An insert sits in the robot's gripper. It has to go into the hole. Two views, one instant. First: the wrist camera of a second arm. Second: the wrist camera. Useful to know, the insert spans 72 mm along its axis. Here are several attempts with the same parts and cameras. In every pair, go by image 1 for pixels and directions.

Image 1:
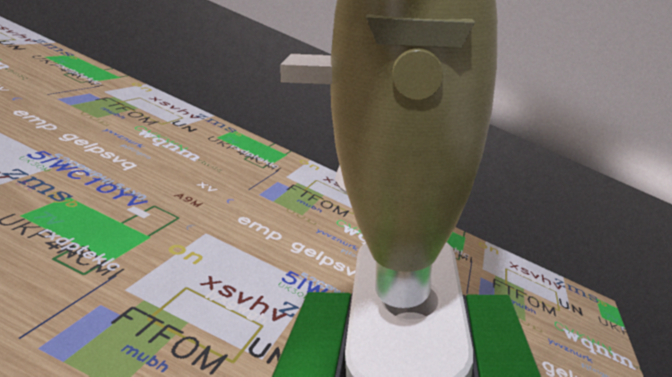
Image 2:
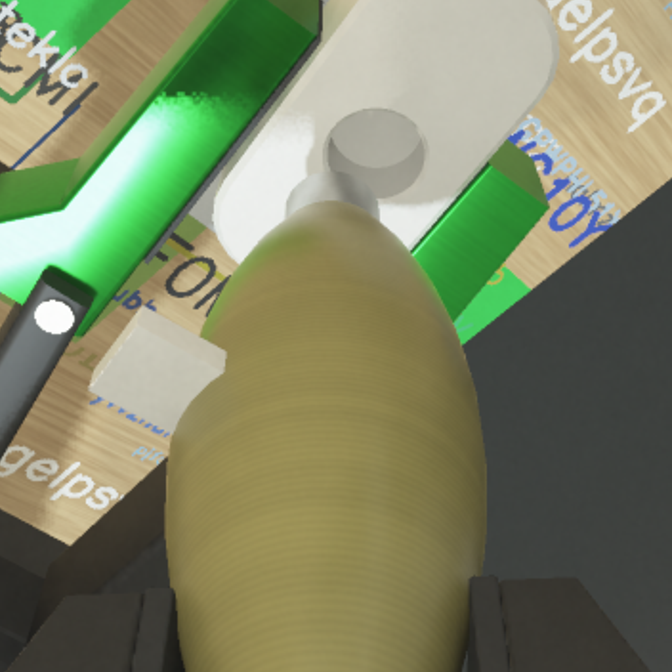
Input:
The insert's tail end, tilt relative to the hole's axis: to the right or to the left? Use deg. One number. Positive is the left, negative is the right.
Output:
-2
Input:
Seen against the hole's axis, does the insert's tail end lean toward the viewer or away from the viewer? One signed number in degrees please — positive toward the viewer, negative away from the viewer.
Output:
0
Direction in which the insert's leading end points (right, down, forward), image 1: [-0.05, 0.93, 0.36]

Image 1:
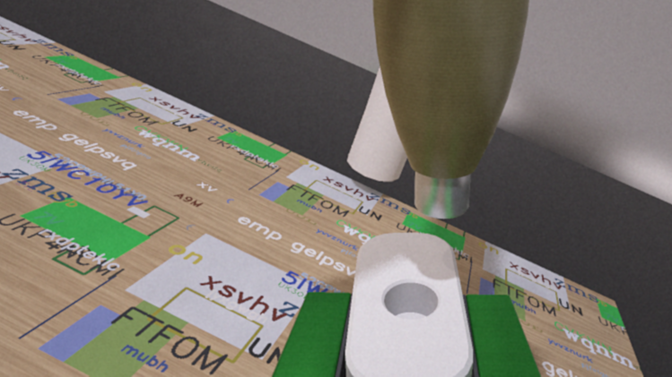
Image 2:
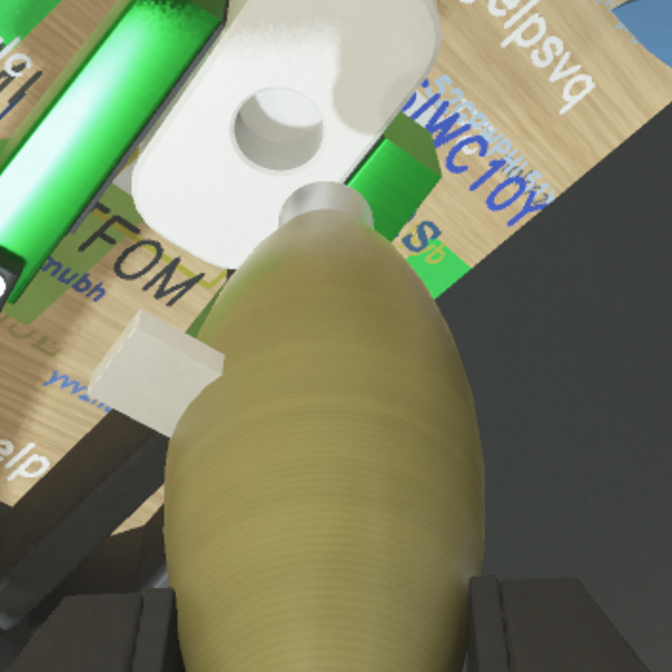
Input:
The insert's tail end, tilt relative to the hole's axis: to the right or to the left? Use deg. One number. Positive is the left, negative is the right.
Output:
0
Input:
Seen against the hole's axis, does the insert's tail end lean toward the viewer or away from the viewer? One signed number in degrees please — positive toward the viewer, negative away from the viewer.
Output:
-1
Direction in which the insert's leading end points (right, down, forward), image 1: [-0.01, 0.94, 0.35]
